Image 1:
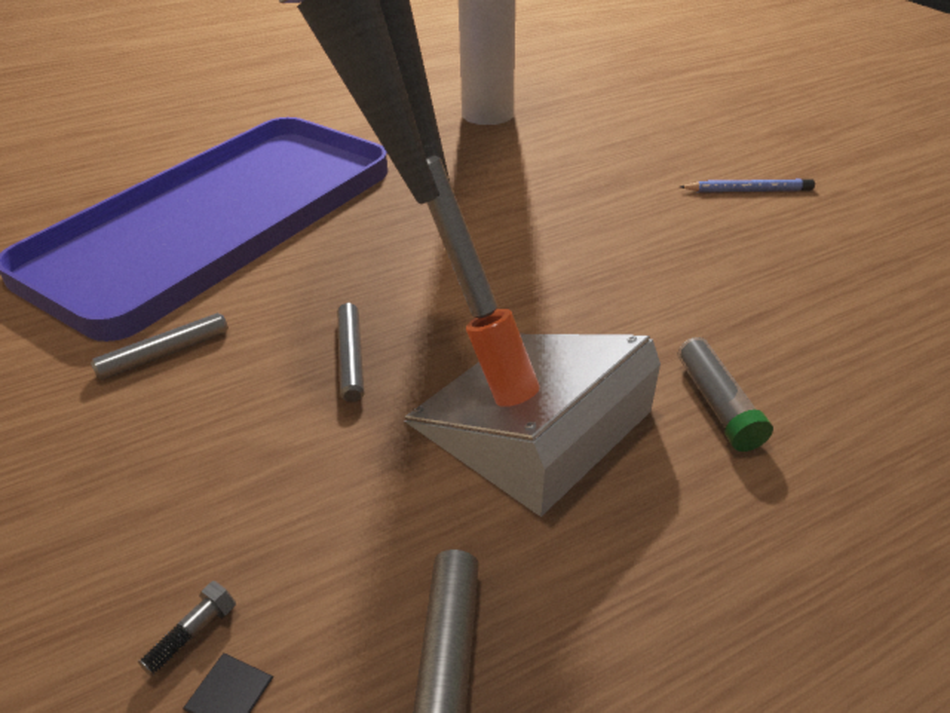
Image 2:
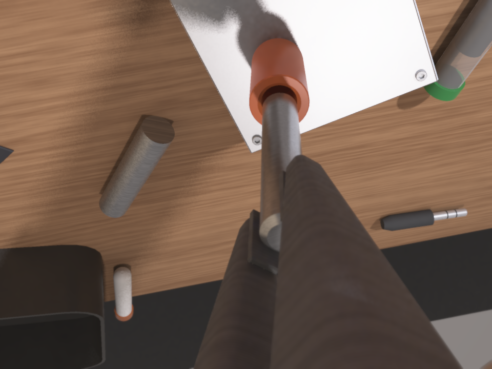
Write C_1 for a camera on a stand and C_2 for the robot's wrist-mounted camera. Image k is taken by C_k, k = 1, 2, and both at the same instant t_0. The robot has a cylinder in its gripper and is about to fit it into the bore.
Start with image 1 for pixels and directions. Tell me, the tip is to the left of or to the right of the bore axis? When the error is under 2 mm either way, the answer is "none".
none

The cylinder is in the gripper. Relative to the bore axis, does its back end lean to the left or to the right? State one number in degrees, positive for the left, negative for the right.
0

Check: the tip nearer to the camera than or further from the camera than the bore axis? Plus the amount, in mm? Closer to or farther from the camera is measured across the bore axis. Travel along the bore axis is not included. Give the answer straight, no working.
0.0 mm

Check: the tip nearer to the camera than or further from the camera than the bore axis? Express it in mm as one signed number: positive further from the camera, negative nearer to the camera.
0.0
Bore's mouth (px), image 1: [488, 319]
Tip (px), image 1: [486, 313]
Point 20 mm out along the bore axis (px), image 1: [470, 276]
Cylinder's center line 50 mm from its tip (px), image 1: [441, 201]
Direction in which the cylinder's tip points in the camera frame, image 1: [0.36, 0.87, 0.34]
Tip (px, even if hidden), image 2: [279, 106]
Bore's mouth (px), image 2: [279, 103]
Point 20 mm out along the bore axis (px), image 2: [280, 131]
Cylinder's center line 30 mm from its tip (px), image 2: [281, 152]
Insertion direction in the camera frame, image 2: [0.03, -0.55, 0.84]
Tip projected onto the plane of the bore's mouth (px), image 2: [279, 103]
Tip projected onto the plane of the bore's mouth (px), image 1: [488, 319]
